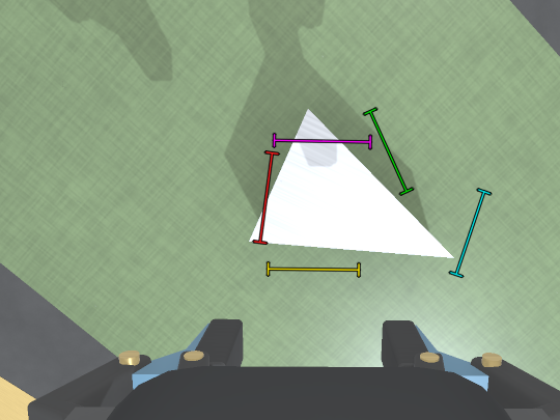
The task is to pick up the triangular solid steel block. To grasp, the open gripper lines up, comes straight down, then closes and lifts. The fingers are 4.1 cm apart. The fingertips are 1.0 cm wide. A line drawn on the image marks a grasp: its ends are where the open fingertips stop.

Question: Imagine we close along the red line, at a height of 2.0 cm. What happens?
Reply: It slips out of the fingers as they lift.
